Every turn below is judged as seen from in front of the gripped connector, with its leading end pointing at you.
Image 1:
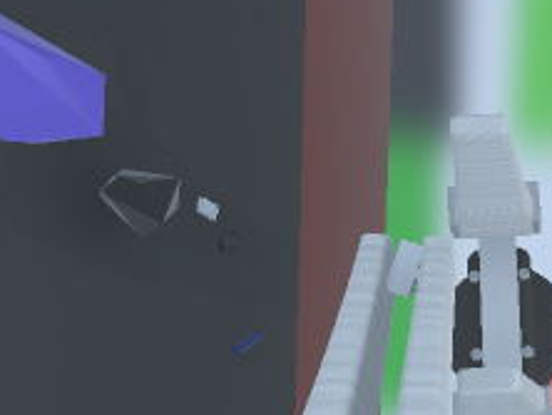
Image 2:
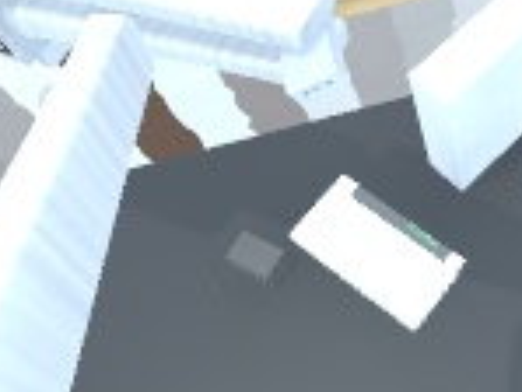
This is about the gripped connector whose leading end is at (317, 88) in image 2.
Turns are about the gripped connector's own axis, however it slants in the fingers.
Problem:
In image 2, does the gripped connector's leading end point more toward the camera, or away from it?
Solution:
toward
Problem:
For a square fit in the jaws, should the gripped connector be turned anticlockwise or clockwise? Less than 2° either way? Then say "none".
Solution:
clockwise
